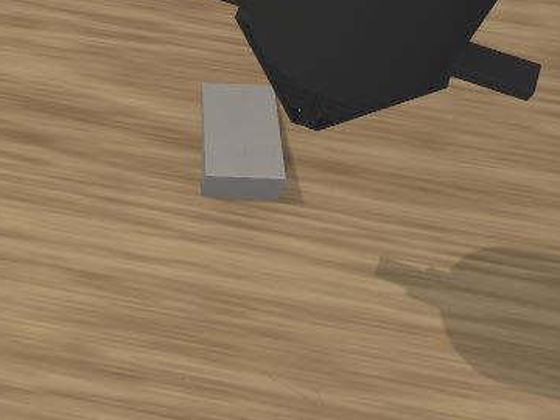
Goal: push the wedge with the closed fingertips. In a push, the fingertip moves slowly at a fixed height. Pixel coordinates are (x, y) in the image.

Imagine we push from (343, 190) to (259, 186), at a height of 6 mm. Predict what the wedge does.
It slides, and turns clockwise by about 25° (seen from above).
